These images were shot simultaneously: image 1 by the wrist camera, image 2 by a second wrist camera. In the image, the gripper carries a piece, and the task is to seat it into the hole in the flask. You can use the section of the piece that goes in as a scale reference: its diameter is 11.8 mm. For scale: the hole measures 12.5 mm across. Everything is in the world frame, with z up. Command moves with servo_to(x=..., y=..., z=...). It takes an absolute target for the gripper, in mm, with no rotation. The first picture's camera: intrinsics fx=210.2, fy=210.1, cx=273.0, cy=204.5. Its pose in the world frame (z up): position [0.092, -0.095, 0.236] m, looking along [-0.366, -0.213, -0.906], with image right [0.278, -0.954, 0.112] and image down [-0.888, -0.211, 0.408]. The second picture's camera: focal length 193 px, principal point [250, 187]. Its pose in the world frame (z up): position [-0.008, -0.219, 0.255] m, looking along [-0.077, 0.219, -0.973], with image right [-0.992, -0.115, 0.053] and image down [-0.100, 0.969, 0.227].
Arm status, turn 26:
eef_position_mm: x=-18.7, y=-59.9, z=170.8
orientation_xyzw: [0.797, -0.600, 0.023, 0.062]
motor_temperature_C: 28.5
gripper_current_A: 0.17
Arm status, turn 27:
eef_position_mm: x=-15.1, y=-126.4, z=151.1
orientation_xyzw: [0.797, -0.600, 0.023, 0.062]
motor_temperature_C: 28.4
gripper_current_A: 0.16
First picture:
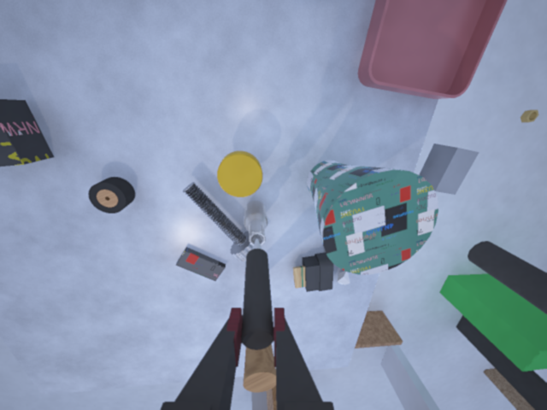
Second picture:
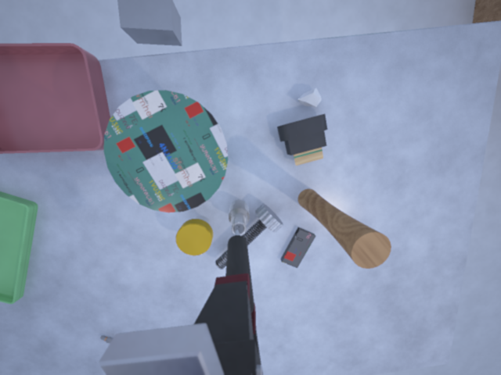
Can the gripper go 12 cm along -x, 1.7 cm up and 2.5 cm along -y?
servo_to(x=-135.1, y=-151.4, z=168.1)
